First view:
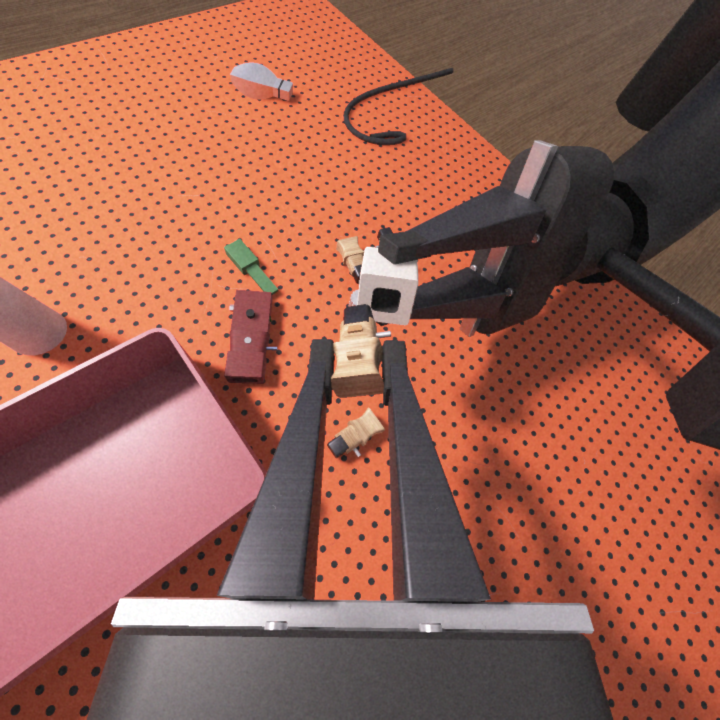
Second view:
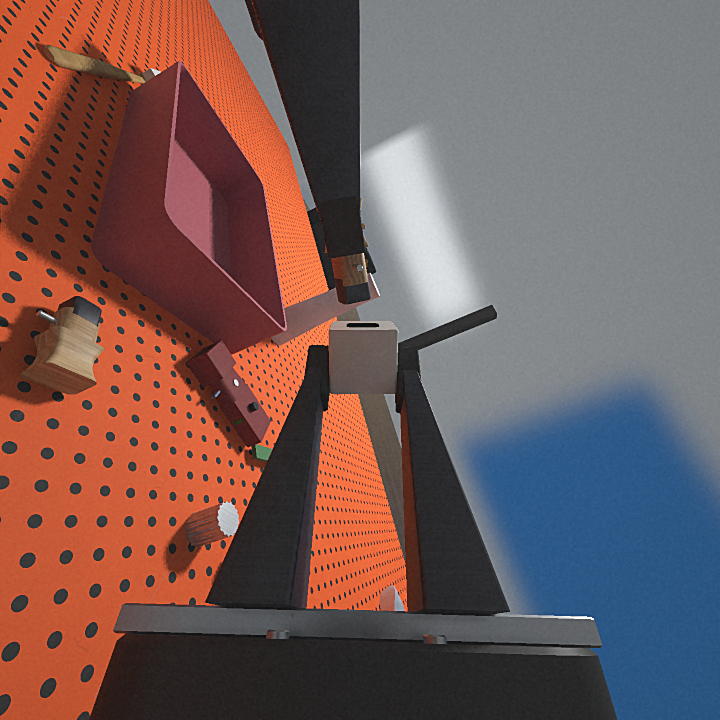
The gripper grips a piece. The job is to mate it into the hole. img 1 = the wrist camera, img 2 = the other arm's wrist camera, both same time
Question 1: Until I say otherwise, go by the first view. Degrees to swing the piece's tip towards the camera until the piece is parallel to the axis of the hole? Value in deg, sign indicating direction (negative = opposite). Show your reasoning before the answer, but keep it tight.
If it were straight, the piece would be seen about 36° from end-on
It's seen about 46° from end-on
Its back end leans 46 - 36 = 10° further from the camera, so its tip points nearer to the camera
=> -10
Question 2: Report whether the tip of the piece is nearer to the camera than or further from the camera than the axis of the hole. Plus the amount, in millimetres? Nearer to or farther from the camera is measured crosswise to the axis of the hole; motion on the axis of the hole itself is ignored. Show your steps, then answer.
The first view: tip at (359, 314), hole at (385, 300)
The second view: tip at (354, 300), hole at (362, 325)
Let g be the gap along the axis, d the offset away from the first view's camera, and s the offset to the right in the first view
s ≈ -11.0 mm
In the first view it looks 6.6 mm out along the axis: 0.55 g + 0.83 d + 0.05 s = 6.6
In the second view it looks 10.1 mm out along the axis: 0.99 g - 0.01 d - 0.14 s = 10.1
Solving: g = 8.7 mm, d = 2.9 mm
=> 2.9 mm further
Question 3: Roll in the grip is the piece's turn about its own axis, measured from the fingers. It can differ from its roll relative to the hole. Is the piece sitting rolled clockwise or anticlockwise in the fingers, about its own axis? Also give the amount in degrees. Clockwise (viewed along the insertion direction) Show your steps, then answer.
Across its tip, its midline runs from (346, 316) to (371, 312)
Square in the fingers, that would run from (346, 314) to (371, 314)
So it's rolled about 13° anticlockwise
=> 13° anticlockwise
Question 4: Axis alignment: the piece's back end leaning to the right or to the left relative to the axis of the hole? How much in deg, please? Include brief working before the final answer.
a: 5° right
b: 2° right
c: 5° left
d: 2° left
Tip at (359, 314)
30 mm back along its center line: (358, 370)
If it were straight, that would be at (351, 361)
The difference has a component of 7.2 px to the right
At about 2.63 px/mm, that's 7.2 / 2.63 = 2.7 mm
Its back end leans asin(2.7 / 30) = 5° that way, so its tip points to the left
=> a
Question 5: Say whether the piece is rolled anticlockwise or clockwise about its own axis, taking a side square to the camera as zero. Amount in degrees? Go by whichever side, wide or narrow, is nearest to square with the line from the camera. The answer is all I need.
13° anticlockwise
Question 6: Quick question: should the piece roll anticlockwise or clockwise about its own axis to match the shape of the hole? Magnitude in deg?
18° clockwise
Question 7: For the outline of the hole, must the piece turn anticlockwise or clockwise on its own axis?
clockwise
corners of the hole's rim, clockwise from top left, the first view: (373, 286), (402, 290), (397, 314), (370, 310)
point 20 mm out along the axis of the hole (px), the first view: (383, 328)
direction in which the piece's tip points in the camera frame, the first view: [0.01, -0.80, 0.60]
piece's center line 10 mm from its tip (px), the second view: (350, 276)
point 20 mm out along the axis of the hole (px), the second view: (362, 272)
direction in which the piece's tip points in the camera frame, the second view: [0.16, 0.93, 0.33]
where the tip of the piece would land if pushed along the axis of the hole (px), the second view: (354, 321)
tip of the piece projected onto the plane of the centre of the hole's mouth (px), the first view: (360, 303)
